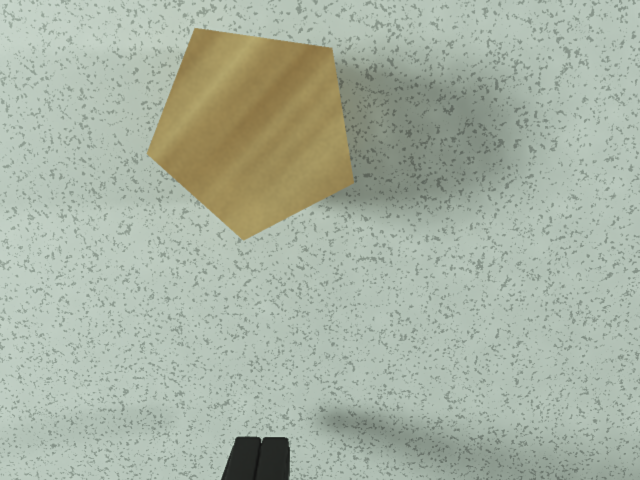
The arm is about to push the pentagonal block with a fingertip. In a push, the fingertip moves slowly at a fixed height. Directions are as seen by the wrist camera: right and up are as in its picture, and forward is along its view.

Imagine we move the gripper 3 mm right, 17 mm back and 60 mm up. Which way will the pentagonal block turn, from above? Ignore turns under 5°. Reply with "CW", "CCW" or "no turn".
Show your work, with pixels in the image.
The push goes from (262, 447) to (267, 191).
In the image, it goes mostly up.
The center of mass is at (268, 127).
The push's line passes through the center of mass.
Pushing up, through the center of mass, slides it with almost no turn.
Answer: no turn

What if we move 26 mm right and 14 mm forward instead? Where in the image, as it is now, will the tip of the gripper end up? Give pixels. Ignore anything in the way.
(365, 424)
